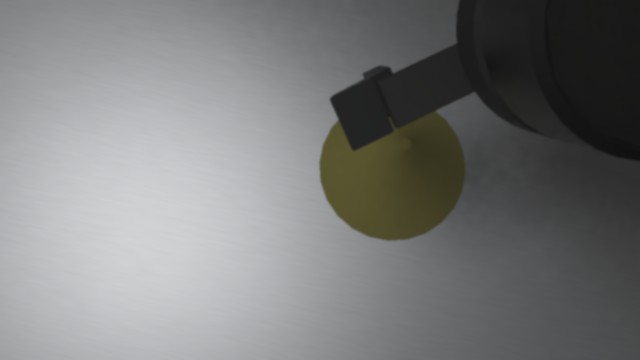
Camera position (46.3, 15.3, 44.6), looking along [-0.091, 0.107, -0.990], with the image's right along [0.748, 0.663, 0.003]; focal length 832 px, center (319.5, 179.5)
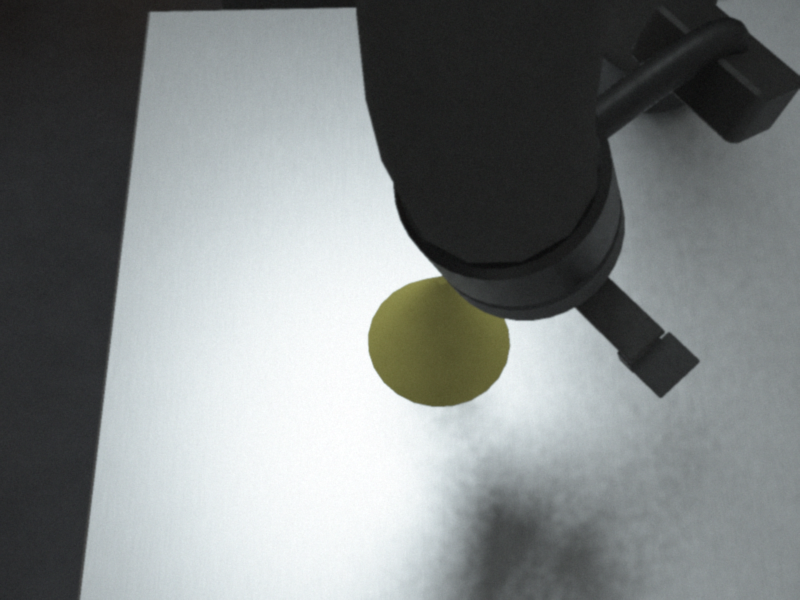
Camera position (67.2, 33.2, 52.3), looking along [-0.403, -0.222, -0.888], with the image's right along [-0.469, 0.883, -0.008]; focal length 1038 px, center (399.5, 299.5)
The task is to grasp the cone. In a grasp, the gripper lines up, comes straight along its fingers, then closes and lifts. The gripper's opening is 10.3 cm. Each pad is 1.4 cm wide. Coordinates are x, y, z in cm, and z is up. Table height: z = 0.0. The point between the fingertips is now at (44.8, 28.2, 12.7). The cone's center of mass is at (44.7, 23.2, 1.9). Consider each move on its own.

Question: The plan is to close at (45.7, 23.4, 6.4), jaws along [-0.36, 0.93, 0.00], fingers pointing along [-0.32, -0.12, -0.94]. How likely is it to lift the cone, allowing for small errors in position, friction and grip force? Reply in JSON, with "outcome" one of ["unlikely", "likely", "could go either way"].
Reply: {"outcome": "unlikely"}

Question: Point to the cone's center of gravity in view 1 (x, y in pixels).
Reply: (395, 162)

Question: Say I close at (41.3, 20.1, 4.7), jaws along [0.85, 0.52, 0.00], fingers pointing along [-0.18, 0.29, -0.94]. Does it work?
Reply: No.
